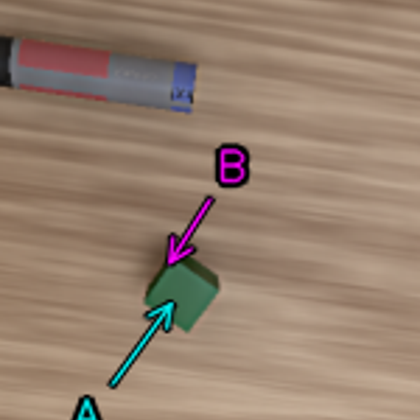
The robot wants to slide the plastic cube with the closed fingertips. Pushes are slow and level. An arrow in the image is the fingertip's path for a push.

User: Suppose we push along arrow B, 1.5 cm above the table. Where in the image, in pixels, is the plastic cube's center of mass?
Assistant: (182, 289)

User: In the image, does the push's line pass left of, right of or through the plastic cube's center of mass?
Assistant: Left of it

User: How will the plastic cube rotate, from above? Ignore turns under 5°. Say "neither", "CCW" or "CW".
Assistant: CCW
